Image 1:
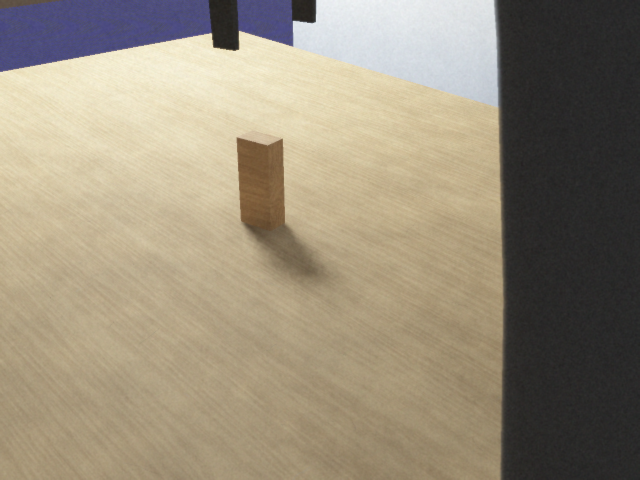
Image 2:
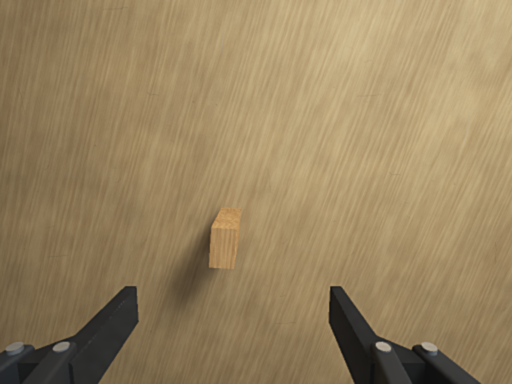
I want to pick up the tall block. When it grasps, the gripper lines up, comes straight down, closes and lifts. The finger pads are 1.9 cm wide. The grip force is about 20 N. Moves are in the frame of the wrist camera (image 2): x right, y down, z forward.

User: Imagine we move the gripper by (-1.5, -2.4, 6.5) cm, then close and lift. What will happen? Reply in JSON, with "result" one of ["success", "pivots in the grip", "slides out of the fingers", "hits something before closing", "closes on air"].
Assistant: {"result": "closes on air"}

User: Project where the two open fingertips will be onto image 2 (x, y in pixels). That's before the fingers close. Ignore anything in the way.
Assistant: (152, 235) and (285, 236)

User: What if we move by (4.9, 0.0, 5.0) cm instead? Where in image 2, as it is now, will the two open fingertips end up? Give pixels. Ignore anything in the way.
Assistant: (241, 275) and (384, 275)

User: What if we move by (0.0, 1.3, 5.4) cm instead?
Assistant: (169, 294) and (309, 294)

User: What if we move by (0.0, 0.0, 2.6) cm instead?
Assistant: (155, 287) and (318, 287)

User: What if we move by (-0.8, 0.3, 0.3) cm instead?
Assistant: (123, 308) and (310, 308)

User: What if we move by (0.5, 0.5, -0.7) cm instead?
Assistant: (142, 321) and (344, 321)

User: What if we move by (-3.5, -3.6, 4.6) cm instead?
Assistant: (110, 221) and (256, 222)

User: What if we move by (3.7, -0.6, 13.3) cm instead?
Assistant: (233, 245) and (333, 245)
